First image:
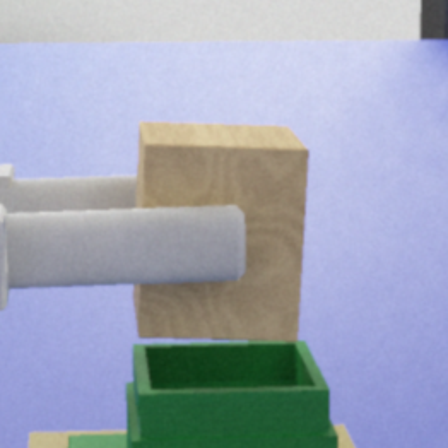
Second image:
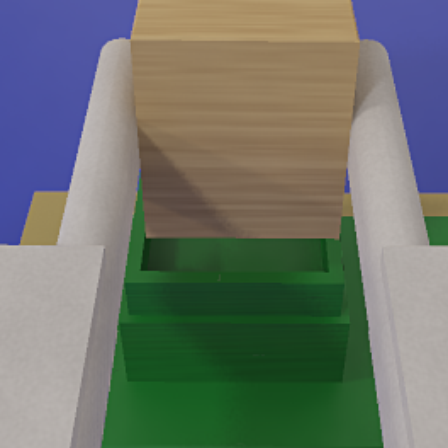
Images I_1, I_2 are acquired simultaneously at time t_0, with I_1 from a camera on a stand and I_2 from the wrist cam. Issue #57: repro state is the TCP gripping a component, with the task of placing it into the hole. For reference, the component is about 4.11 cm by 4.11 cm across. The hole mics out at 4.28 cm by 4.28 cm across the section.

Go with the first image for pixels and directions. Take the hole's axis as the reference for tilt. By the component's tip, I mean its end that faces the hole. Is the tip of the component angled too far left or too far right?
Too far left
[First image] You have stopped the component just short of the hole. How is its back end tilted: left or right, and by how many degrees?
Right, 2.7°
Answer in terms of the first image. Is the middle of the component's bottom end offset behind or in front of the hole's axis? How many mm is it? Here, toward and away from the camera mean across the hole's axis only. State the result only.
2 mm in front
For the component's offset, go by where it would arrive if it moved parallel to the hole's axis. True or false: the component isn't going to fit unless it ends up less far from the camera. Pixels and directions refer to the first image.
False
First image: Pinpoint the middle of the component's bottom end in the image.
[211, 320]
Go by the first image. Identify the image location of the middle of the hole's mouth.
[226, 365]
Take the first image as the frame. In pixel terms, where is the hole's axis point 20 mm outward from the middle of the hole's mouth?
[226, 293]
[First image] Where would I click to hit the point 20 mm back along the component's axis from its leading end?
[215, 246]
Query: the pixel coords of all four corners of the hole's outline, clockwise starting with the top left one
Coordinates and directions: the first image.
[144, 346], [295, 343], [316, 386], [150, 390]
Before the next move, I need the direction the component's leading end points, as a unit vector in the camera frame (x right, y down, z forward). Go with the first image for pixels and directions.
[-0.04, 0.97, 0.25]
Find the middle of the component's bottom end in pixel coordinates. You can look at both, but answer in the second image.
[242, 175]
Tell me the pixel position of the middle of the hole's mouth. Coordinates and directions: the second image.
[235, 203]
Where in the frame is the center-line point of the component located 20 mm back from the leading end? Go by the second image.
[243, 106]
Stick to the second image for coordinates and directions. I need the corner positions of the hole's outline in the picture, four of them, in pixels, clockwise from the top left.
[156, 144], [316, 145], [329, 272], [140, 271]
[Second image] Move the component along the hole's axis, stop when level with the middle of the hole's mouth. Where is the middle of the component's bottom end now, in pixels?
[242, 215]
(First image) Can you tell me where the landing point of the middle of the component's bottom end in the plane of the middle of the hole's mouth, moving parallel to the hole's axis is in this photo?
[212, 367]
